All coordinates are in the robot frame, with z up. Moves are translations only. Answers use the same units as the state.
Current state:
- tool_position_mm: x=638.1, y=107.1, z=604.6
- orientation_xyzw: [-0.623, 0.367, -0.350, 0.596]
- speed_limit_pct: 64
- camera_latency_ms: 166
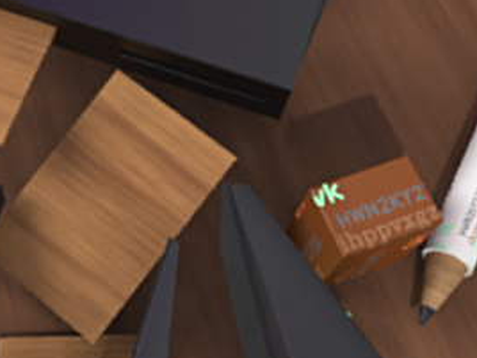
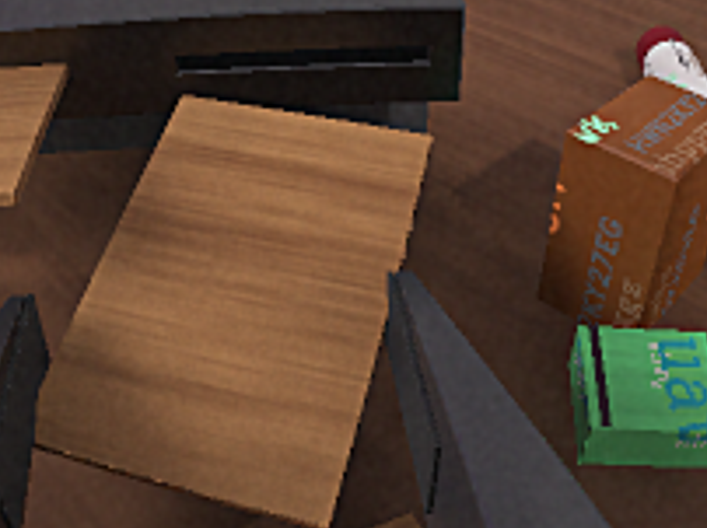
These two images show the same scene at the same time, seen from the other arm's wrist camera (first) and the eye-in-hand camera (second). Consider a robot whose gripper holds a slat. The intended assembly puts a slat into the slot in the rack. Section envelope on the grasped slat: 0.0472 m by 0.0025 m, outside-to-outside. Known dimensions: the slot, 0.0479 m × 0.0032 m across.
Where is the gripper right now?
x=638.1, y=107.1, z=604.6
